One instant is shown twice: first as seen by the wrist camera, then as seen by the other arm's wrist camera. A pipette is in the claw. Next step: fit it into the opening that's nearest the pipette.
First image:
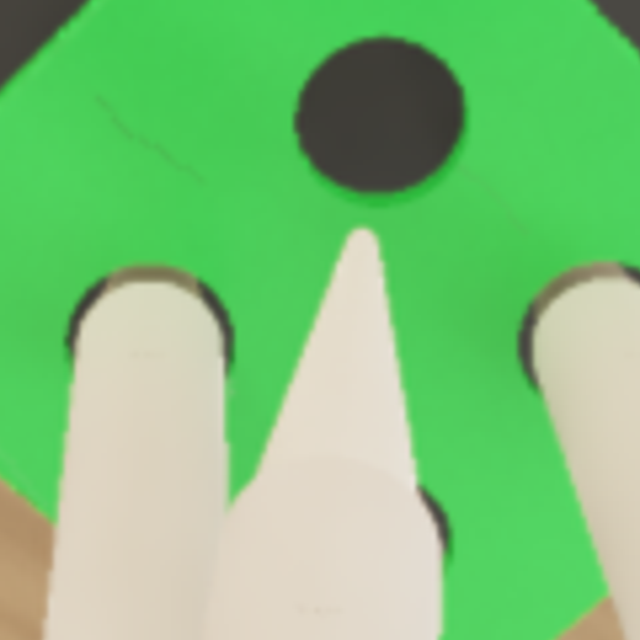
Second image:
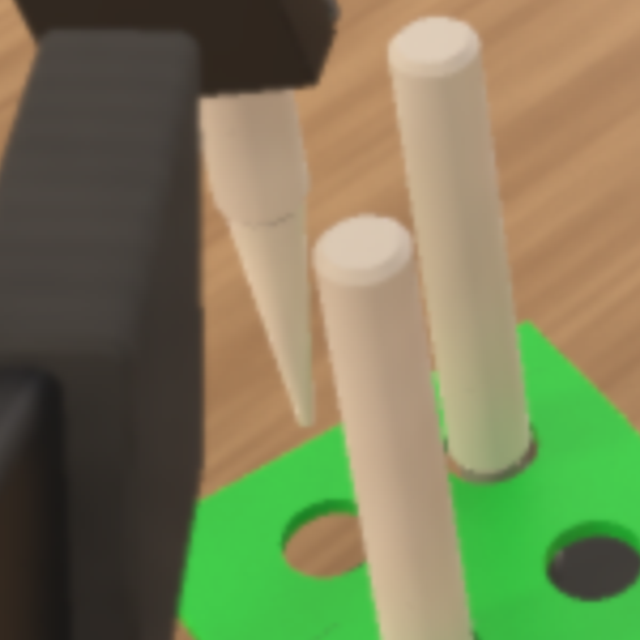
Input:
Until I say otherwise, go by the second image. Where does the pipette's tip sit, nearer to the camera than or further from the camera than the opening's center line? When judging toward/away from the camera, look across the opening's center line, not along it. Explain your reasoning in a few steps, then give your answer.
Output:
The second image: tip at (306, 421), opening at (330, 537)
The first image: tip at (362, 243), opening at (381, 122)
Let g be the gap along the axis, d the offset away from the second image's camera, and s the offset to the right in the second image
s ≈ -0.2 mm
In the second image it looks 11.6 mm out along the axis: 0.67 g + 0.74 d = 11.6
In the first image it looks -2.5 mm across the axis (right is positive): 0.99 d + 0.14 s = -2.5
Solving: g = 20.1 mm, d = -2.5 mm
Answer: Nearer
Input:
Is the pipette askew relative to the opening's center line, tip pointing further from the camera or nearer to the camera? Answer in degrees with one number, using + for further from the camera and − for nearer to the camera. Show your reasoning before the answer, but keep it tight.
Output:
If it were straight, the pipette would be seen about 44° from end-on
It's seen about 38° from end-on
Its tail end leans 44 - 38 = 6° nearer to the camera, so its tip points further from the camera
Answer: 6
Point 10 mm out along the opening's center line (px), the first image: (393, 172)
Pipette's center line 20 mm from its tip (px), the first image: (345, 401)
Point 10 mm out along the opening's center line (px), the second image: (318, 471)
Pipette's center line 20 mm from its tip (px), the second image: (281, 292)
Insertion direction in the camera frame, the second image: [0.06, 0.82, 0.56]
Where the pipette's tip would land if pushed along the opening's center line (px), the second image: (332, 556)
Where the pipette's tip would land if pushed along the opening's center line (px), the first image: (341, 135)
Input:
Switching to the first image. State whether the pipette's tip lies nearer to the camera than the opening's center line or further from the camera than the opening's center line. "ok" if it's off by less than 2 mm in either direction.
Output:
ok
